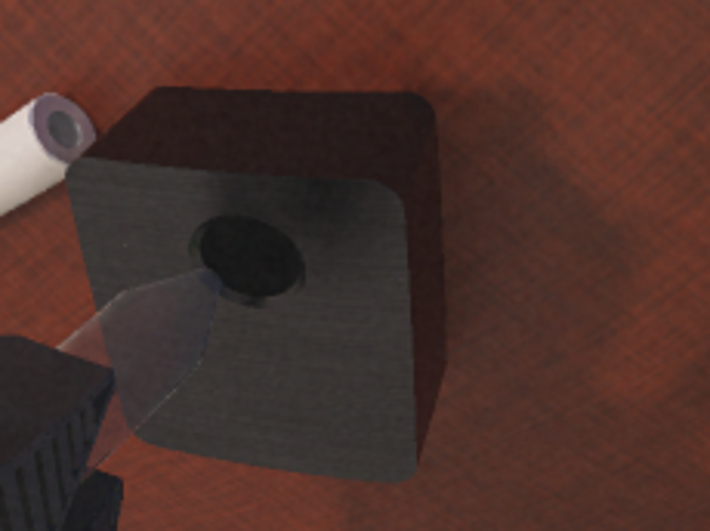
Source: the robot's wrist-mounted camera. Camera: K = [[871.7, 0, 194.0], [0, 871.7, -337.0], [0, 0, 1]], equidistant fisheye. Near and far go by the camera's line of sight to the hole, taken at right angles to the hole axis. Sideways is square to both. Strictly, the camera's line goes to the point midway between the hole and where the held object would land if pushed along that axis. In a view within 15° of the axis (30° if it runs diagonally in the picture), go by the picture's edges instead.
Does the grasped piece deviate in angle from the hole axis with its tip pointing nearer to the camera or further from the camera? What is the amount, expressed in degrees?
Nearer, 7°
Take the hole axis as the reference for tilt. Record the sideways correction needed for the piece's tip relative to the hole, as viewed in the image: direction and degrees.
Left, 7°
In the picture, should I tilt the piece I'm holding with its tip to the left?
Yes
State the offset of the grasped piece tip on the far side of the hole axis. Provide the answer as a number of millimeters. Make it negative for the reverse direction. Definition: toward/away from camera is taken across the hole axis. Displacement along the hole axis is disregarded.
+1.7
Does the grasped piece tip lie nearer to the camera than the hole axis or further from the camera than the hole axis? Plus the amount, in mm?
Further, 1.7 mm
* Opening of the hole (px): (246, 263)
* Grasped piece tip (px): (210, 277)
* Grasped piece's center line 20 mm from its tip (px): (131, 355)
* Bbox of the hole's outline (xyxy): [196, 221, 297, 302]
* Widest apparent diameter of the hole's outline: 106 px
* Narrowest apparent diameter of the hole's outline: 74 px
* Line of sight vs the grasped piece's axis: 52°
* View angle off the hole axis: 43°
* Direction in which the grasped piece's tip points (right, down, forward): [0.54, -0.06, 0.84]
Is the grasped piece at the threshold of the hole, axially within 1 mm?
No
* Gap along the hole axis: 5.1 mm
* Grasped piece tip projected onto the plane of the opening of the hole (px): (223, 259)
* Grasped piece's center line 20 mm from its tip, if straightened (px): (152, 357)
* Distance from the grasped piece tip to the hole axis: 3.7 mm
